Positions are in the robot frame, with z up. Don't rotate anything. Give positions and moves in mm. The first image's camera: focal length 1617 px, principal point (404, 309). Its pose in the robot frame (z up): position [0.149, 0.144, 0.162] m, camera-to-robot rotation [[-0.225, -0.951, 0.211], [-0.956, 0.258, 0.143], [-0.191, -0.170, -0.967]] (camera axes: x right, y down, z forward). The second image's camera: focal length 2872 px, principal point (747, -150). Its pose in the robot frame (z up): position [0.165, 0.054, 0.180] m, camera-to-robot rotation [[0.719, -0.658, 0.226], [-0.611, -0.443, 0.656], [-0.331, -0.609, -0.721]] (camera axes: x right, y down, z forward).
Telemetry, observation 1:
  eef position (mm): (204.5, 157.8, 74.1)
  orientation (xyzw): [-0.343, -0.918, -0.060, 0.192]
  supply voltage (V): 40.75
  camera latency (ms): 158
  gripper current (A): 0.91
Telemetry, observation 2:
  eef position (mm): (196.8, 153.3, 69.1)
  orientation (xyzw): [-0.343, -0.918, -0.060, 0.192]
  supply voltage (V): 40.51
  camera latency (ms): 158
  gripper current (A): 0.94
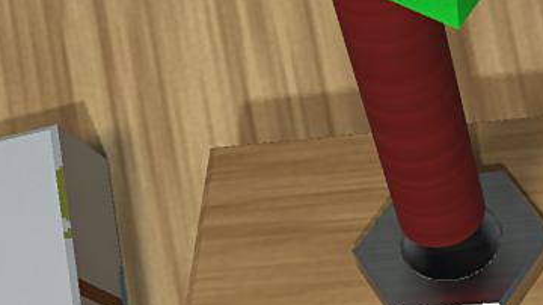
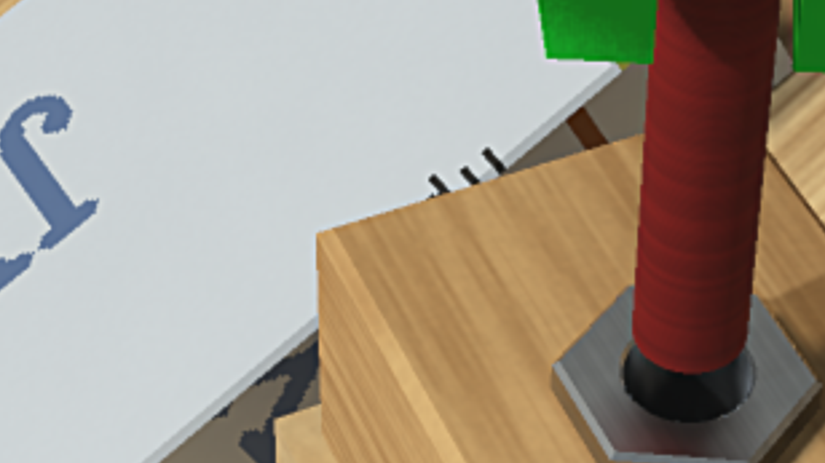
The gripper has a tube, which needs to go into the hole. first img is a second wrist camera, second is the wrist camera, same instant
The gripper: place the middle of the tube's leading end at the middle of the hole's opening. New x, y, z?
(195.2, 153.4, 66.0)
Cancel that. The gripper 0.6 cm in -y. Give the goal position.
(196.8, 147.3, 69.1)
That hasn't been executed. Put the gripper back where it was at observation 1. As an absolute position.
(204.5, 157.8, 74.1)
